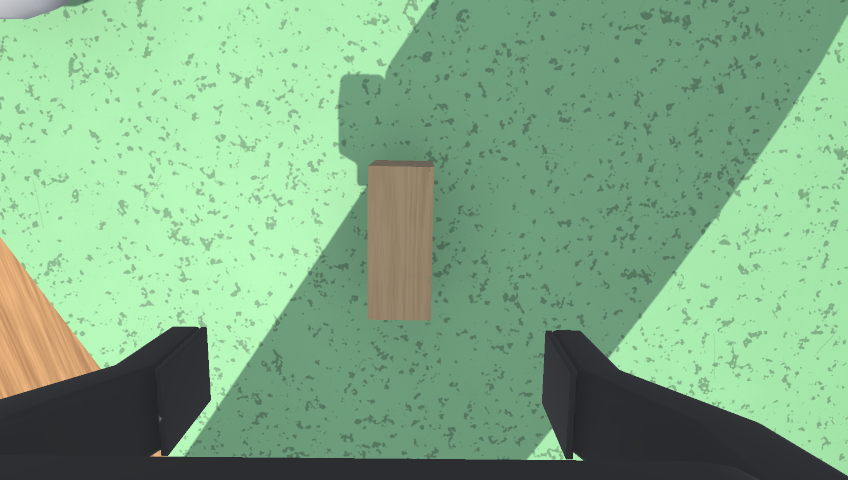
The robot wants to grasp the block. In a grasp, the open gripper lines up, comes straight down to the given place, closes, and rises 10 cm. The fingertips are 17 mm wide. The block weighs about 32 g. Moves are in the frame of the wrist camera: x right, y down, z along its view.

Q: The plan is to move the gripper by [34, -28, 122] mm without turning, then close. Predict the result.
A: A finger hits the block on the way in.

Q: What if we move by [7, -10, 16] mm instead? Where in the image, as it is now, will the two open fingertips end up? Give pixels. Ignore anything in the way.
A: [259, 311] and [557, 314]

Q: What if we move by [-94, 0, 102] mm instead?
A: [60, 310] and [252, 312]
